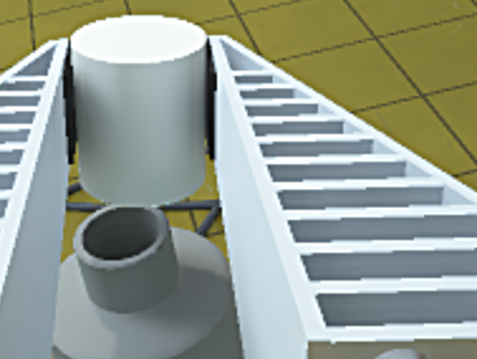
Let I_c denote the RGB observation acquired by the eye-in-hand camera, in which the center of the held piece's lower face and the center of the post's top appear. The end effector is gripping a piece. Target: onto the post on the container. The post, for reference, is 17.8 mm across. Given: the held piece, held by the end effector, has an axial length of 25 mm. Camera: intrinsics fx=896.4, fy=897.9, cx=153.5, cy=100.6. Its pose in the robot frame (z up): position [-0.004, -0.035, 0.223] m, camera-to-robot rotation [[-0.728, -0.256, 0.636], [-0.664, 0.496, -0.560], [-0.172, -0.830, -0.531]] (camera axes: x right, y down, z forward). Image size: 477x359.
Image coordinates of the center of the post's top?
[121, 232]

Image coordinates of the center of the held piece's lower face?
[142, 176]

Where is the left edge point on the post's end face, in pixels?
[73, 244]

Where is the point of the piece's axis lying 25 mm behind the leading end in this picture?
[138, 39]

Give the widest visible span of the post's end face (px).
99 px

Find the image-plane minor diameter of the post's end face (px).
63 px

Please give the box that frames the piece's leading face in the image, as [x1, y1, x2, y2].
[79, 147, 205, 208]

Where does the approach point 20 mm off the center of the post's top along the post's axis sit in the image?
[98, 143]

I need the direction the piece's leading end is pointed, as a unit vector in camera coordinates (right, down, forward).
[0.02, 0.91, 0.41]

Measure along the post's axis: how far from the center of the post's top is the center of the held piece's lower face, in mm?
11.9 mm

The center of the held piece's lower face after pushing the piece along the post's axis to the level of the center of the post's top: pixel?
[154, 228]

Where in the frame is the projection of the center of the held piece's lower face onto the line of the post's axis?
[107, 180]

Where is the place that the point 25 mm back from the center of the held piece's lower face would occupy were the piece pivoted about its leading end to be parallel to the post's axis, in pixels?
[113, 51]

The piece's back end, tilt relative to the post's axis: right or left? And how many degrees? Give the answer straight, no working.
right, 10 degrees

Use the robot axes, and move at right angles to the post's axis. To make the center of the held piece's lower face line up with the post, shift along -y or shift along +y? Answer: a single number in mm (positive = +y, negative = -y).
4.0

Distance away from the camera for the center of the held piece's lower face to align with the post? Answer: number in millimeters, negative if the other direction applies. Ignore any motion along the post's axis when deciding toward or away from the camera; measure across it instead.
1.1

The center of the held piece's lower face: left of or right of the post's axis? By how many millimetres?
right, 6.0 mm

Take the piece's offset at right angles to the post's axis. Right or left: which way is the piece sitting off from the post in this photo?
right

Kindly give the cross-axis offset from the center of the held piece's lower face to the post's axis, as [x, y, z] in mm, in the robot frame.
[4.5, 4.0, 0.0]

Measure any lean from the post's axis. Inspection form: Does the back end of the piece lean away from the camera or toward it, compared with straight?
The back end leans 7° away from the camera.
